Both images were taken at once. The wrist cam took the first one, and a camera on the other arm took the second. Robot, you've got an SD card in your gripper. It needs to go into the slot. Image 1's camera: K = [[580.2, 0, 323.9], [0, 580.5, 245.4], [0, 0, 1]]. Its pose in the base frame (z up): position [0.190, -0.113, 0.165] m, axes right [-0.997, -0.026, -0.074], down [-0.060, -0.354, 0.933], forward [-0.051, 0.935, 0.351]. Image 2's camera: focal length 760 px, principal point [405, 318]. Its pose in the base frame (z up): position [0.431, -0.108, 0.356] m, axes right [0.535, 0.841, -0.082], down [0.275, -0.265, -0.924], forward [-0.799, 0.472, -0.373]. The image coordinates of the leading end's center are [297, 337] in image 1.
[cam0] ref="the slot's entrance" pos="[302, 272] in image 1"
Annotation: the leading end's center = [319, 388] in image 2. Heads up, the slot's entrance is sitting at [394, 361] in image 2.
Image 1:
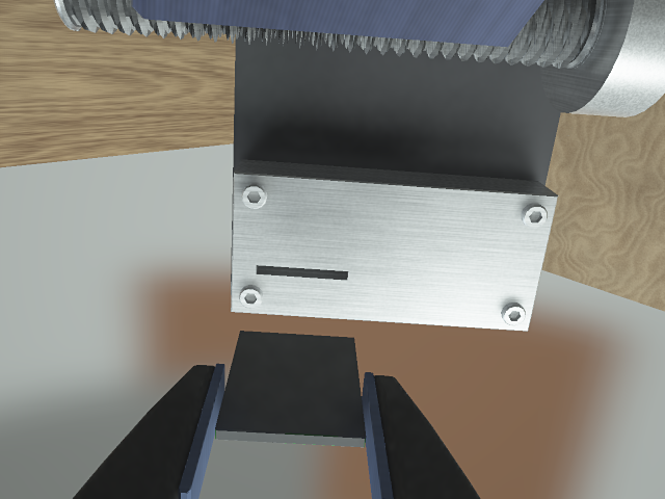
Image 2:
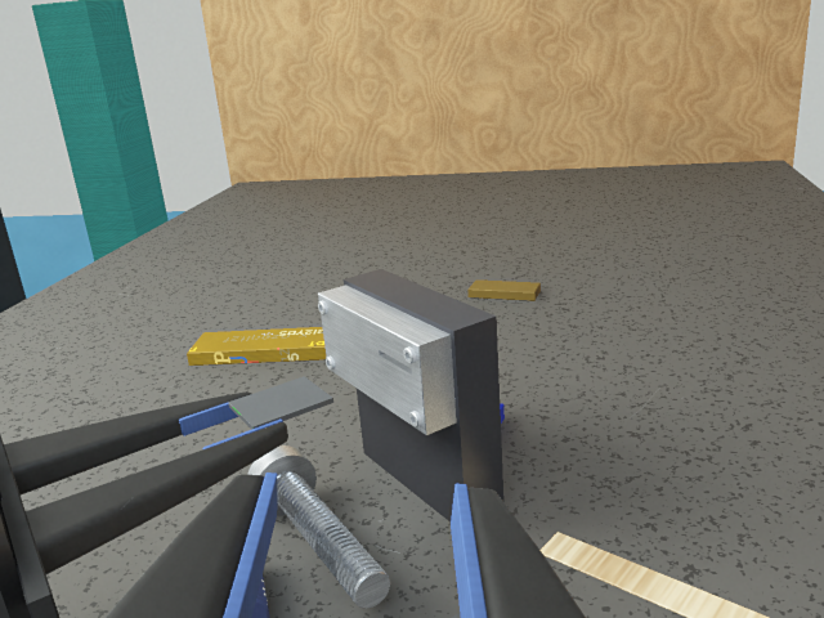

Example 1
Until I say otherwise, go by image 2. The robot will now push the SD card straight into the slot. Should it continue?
Yes. It's lined up and straight, so slide it straight in.
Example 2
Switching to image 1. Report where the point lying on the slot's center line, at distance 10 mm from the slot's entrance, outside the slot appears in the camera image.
[300, 288]
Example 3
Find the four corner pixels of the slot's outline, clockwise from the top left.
[256, 265], [348, 271], [347, 280], [256, 274]
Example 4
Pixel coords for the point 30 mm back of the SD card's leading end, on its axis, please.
[291, 430]
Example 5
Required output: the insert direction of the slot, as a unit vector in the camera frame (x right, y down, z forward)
[0.00, -0.35, 0.94]
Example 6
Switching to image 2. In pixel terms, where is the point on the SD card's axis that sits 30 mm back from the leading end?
[245, 414]
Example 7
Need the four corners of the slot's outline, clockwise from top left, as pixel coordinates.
[378, 349], [411, 368], [412, 374], [379, 355]
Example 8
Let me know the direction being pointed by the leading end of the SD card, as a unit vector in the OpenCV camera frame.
[0.83, -0.27, 0.48]
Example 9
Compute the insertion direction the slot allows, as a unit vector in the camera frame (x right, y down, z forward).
[0.83, -0.27, 0.49]
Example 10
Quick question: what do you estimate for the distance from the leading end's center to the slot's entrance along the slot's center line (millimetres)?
34.6 mm
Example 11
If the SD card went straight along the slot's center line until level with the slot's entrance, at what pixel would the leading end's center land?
[394, 361]
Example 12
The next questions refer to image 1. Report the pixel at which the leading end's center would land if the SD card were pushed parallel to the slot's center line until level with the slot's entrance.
[302, 272]
